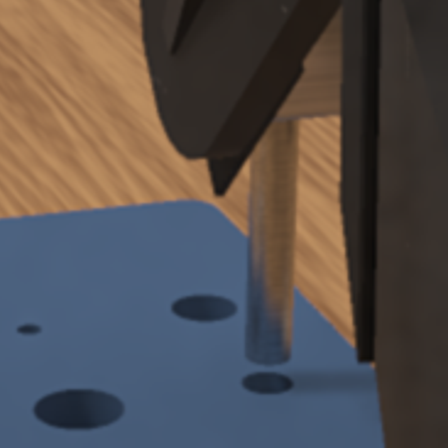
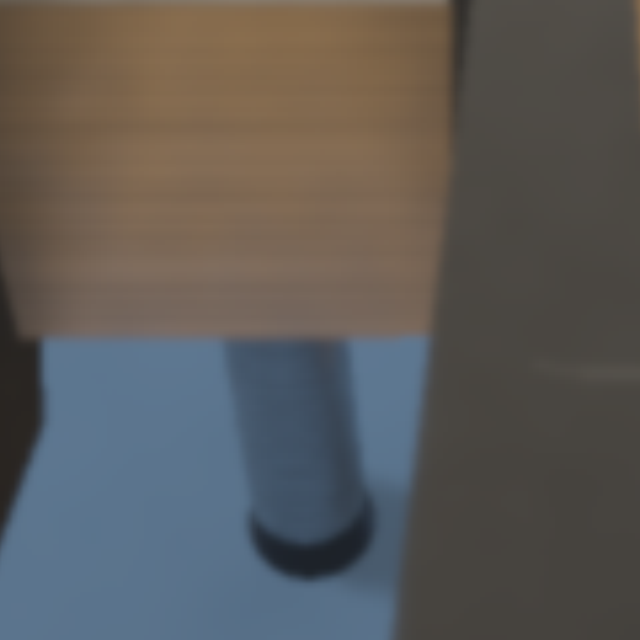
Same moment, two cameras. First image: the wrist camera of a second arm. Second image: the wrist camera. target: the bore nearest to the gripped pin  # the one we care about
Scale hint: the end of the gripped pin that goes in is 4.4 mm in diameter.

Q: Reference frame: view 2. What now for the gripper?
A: It's lined up and straight, so slide it straight in.
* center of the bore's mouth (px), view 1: [267, 383]
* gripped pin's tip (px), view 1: [268, 355]
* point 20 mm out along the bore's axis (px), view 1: [273, 183]
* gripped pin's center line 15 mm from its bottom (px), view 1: [272, 205]
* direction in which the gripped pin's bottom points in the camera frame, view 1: [-0.03, 0.96, 0.29]
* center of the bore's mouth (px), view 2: [312, 521]
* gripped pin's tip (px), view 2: [307, 489]
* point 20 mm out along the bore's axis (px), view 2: [276, 271]
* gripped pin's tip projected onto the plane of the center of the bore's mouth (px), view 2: [311, 521]
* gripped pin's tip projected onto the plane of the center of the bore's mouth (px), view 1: [267, 383]
